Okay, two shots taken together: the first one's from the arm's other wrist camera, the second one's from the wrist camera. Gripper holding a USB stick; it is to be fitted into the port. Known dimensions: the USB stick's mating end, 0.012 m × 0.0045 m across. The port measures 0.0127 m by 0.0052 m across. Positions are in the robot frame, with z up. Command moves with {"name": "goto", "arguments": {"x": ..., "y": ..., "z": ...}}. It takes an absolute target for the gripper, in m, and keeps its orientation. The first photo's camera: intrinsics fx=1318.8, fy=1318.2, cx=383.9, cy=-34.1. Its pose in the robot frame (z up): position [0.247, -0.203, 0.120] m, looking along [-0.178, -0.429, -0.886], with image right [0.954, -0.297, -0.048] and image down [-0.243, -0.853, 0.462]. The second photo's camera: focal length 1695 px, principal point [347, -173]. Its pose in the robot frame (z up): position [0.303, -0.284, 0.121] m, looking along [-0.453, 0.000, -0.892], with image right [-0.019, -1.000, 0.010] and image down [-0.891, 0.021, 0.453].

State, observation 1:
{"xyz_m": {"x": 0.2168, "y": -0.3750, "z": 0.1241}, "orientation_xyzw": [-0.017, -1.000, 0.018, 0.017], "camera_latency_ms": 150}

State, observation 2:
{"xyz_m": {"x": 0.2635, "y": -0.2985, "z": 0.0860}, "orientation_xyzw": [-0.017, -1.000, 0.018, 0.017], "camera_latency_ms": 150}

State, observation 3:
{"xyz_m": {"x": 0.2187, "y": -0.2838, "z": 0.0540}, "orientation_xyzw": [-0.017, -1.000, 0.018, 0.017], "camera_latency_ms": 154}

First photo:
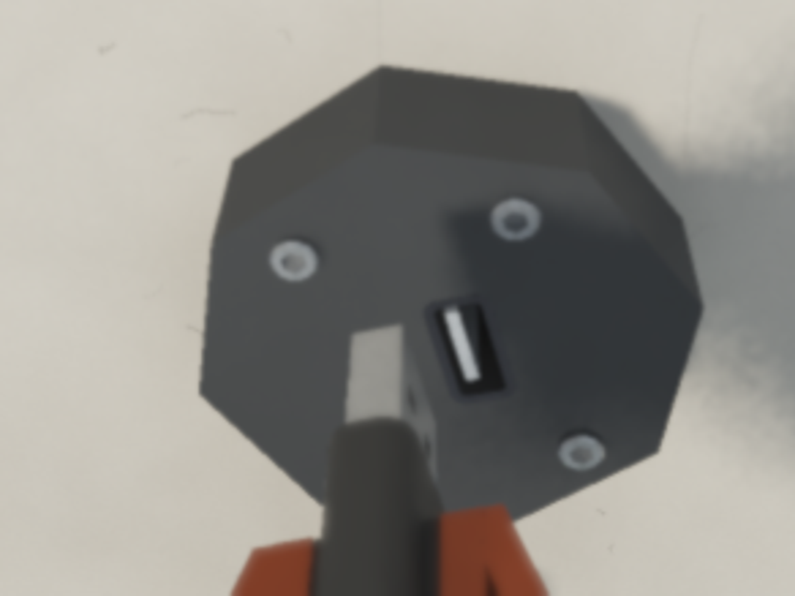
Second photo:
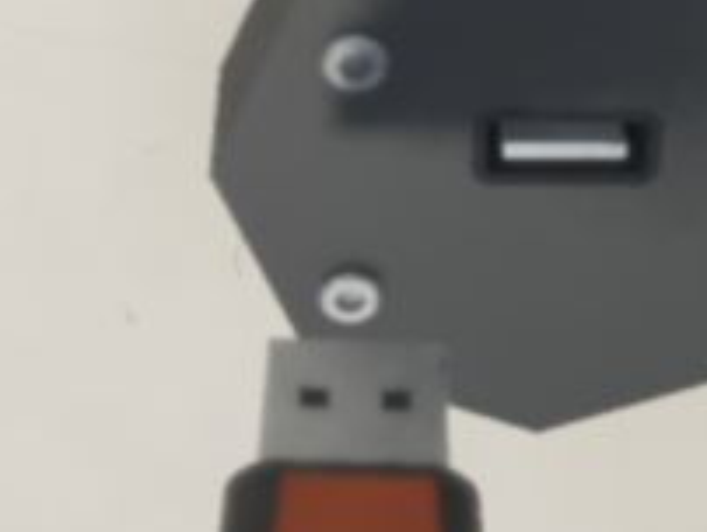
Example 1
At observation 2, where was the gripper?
{"x": 0.2635, "y": -0.2985, "z": 0.0860}
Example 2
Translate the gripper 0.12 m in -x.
{"name": "goto", "arguments": {"x": 0.0987, "y": -0.2838, "z": 0.0540}}
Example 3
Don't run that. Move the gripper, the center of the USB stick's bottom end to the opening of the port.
{"name": "goto", "arguments": {"x": 0.2211, "y": -0.3006, "z": 0.0340}}
